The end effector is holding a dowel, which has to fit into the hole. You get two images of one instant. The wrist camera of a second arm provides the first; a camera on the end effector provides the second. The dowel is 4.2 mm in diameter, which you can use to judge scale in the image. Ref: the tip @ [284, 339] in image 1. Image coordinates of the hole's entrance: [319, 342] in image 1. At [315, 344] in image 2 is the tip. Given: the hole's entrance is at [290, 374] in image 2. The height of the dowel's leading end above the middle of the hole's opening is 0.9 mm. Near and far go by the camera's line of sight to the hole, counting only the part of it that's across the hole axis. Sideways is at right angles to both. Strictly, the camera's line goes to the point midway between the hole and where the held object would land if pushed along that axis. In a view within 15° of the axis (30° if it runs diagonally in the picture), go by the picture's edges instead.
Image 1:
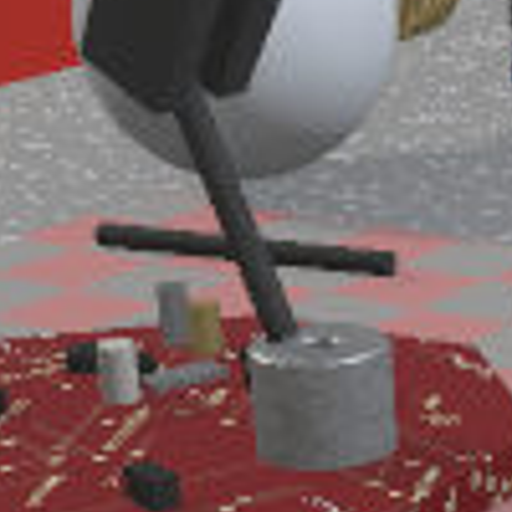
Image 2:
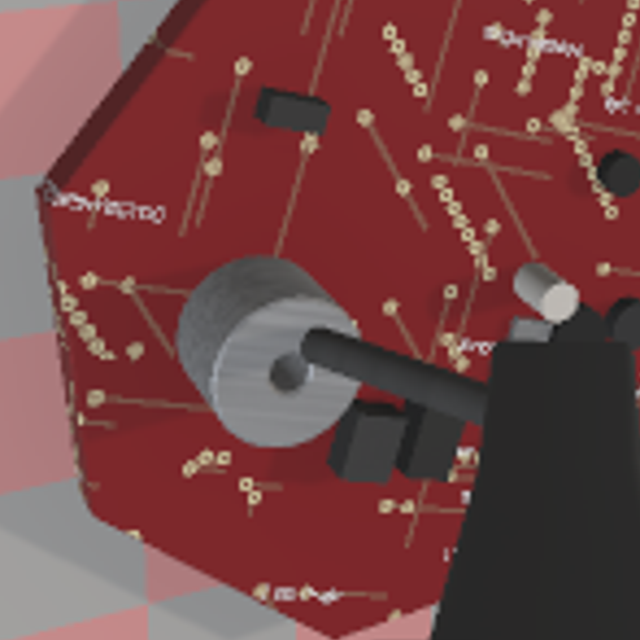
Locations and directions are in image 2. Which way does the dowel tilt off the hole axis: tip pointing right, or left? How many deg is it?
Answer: Left, 18.7°

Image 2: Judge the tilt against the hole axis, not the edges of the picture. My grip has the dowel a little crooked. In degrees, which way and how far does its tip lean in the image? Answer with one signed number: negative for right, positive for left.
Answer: 18.7°

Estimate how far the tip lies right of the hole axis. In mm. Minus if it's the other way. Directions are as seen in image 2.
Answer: 4.0
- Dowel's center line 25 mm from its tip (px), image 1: [205, 143]
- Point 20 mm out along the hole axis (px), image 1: [306, 181]
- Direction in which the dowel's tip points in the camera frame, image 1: [0.34, 0.91, 0.24]
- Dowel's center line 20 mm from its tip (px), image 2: [444, 390]
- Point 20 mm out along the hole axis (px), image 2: [358, 454]
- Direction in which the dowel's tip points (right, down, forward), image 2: [-0.75, -0.11, 0.65]
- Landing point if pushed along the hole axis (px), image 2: [312, 341]
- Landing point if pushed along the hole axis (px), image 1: [285, 346]
